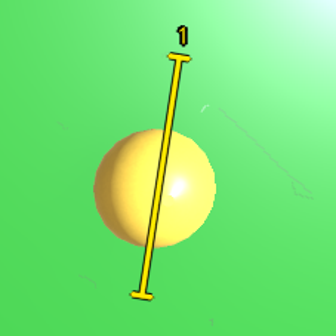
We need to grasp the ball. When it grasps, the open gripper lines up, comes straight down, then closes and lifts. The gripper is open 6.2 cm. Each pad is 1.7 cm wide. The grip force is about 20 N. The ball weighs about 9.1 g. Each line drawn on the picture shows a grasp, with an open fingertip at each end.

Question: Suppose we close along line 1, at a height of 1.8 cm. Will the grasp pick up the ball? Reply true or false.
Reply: true
